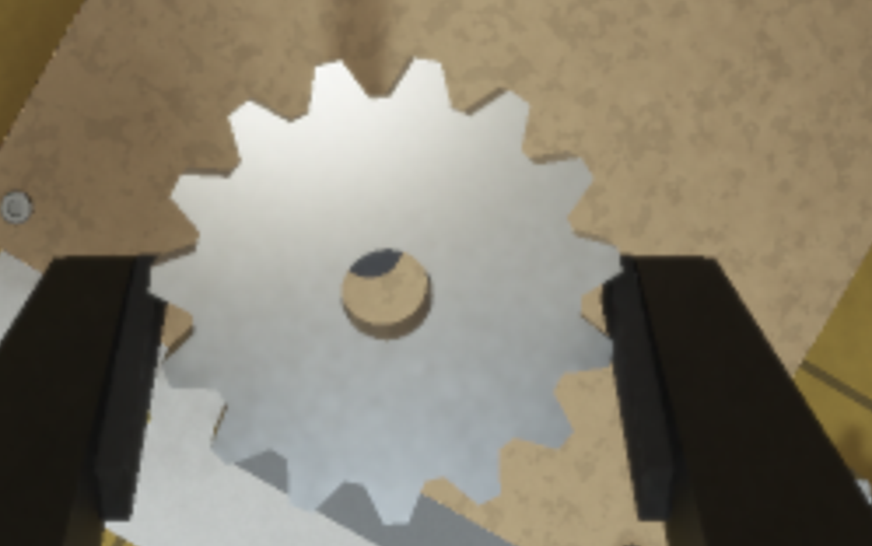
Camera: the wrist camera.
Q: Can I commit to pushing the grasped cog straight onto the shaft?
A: Yes. It's lined up and straight, so slide it straight on.
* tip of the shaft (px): (369, 244)
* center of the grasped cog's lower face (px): (382, 281)
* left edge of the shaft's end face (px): (335, 244)
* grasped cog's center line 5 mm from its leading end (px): (385, 289)
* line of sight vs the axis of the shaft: 7°
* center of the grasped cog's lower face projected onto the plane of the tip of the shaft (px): (370, 241)
